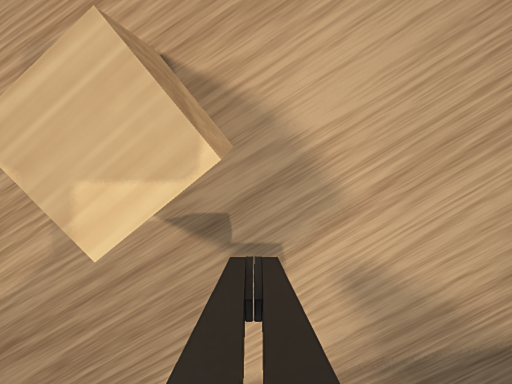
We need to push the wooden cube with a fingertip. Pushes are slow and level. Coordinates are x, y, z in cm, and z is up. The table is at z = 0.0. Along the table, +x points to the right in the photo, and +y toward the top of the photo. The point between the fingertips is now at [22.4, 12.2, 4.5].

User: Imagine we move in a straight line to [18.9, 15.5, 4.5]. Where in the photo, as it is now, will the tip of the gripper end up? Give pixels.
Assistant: [138, 169]

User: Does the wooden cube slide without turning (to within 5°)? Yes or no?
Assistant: Yes

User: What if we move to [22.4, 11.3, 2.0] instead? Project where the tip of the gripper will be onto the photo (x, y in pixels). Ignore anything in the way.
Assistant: [254, 260]

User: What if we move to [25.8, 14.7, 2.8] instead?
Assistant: [347, 182]

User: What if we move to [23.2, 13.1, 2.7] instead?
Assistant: [274, 223]
